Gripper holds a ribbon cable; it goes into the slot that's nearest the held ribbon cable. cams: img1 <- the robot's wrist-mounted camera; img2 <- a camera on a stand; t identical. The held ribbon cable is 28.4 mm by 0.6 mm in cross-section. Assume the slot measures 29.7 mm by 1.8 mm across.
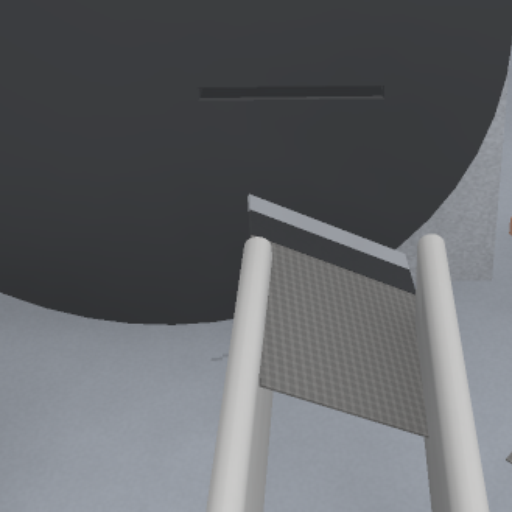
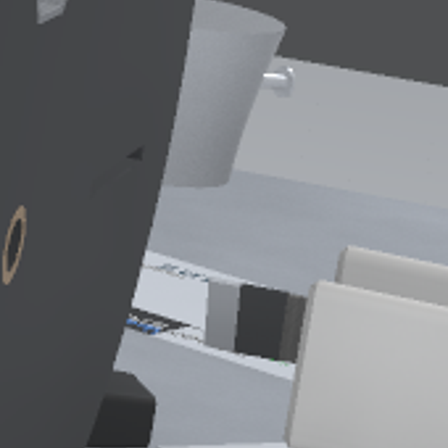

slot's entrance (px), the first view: (291, 92)
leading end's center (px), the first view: (328, 226)
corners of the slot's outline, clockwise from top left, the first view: (199, 89), (382, 86), (382, 96), (199, 99)
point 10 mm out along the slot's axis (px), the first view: (288, 123)
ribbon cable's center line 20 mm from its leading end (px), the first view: (344, 312)
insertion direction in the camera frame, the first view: [-0.03, -0.45, 0.89]
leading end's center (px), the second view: (206, 312)
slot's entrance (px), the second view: (117, 171)
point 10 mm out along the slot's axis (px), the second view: (193, 187)
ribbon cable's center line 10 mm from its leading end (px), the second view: (283, 327)
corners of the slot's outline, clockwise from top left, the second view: (92, 182), (143, 147), (141, 160), (90, 197)
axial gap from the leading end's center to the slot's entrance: 13 mm
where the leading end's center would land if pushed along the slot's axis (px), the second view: (106, 290)
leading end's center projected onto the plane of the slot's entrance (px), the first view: (329, 179)
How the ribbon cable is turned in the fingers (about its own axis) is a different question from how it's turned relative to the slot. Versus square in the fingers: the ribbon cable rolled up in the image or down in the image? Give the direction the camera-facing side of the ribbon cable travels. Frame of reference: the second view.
up
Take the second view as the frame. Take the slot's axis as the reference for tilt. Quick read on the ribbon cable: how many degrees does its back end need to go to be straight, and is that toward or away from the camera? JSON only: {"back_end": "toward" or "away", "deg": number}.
{"back_end": "toward", "deg": 7}
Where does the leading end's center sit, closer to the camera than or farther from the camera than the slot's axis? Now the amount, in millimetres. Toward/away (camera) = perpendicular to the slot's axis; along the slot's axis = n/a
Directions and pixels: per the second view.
9 mm farther
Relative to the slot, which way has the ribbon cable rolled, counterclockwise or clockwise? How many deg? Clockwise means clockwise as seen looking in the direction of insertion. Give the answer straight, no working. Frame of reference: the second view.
30° clockwise
